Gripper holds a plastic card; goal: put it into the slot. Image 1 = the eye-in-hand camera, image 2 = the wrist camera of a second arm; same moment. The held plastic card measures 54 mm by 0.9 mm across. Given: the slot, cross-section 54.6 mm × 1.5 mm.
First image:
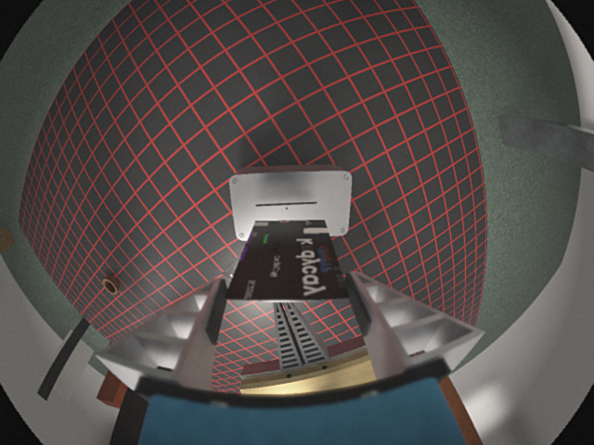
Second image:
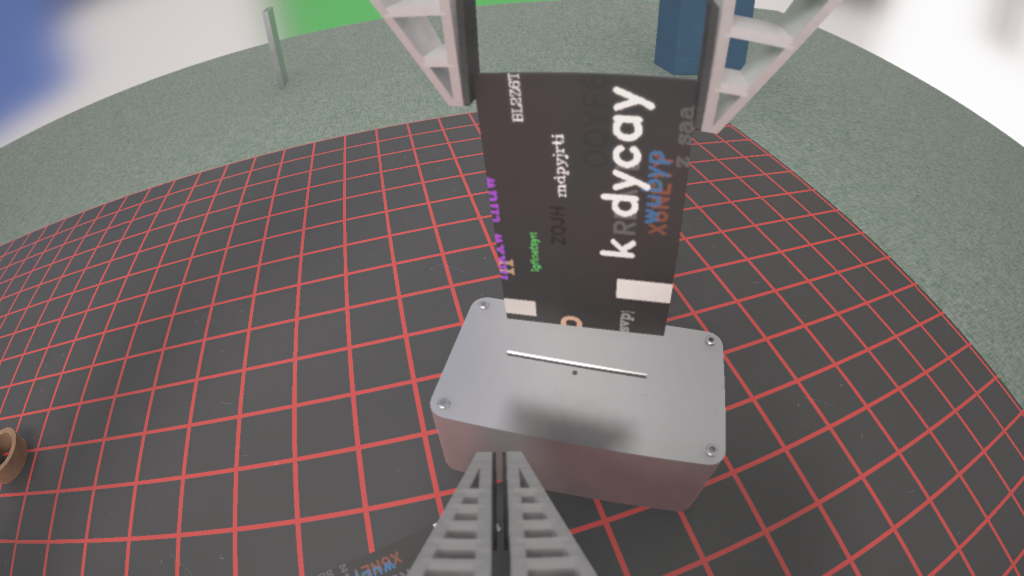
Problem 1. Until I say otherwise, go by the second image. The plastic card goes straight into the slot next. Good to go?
Not yet. Swing the plastic card's back end 4.0 degrees to the right, pivoting on its tip. Shift the plastic card 1.3 mm to the left and 4.7 mm away from the viewer. Then slide it straight in.
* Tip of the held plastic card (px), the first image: (289, 220)
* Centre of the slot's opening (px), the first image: (286, 204)
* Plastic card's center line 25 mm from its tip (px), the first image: (289, 235)
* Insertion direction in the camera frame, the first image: [-0.08, -0.40, 0.91]
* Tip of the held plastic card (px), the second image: (584, 326)
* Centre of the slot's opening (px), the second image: (576, 365)
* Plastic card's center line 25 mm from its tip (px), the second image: (584, 269)
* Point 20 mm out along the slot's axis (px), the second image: (580, 329)
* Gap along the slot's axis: 26.8 mm
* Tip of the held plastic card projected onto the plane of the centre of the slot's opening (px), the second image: (578, 375)
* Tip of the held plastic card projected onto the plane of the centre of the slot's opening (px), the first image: (288, 208)
